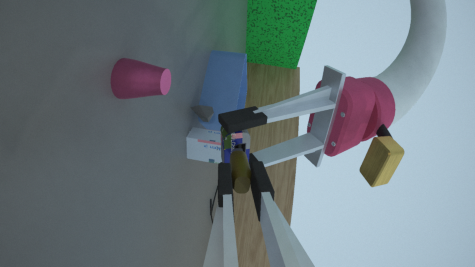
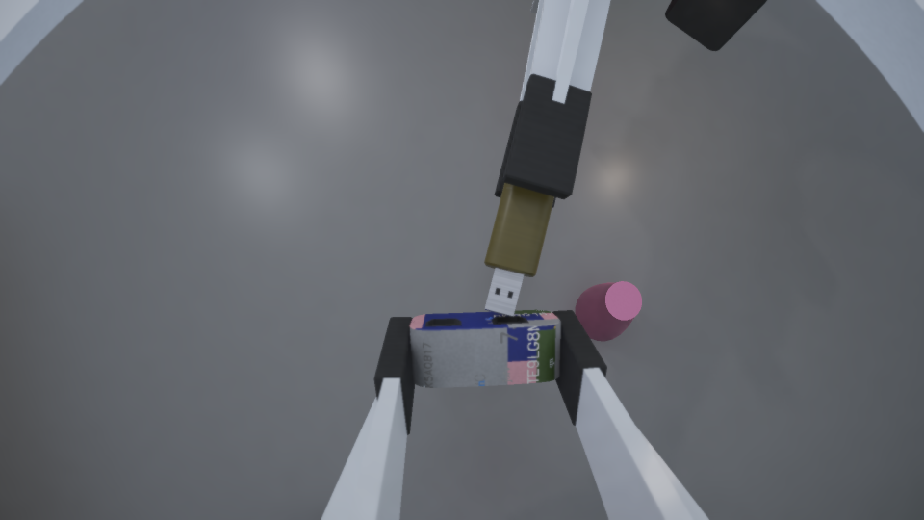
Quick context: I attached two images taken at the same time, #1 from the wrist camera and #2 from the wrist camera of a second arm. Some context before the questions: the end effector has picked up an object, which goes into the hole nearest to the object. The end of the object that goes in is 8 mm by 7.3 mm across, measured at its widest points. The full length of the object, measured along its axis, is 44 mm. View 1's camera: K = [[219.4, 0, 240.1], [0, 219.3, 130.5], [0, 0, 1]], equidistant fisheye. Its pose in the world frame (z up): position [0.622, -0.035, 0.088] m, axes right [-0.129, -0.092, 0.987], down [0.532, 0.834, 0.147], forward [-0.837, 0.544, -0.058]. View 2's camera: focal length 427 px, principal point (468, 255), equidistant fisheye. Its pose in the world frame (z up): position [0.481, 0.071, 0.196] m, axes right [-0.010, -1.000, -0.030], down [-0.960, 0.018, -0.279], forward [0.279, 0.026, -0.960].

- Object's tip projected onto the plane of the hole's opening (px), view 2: (498, 318)
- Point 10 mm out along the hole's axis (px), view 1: (243, 157)
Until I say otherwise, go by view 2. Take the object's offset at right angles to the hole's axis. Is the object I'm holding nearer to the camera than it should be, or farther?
It's farther than it should be.
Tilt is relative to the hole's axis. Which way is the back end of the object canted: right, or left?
It's canted right.
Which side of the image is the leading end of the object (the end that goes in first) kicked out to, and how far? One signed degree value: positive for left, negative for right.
15°
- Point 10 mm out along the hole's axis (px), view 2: (508, 283)
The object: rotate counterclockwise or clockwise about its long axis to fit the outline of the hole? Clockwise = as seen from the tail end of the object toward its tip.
Counterclockwise
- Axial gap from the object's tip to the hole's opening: 1.5 mm
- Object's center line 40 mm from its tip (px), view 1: (241, 181)
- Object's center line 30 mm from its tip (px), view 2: (524, 209)
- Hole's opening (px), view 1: (240, 148)
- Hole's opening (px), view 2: (509, 319)
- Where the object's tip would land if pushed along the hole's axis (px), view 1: (236, 151)
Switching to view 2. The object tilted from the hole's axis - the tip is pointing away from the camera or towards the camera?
Towards
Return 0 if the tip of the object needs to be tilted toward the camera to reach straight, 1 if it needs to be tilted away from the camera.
1
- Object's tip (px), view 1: (236, 153)
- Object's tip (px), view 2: (498, 312)
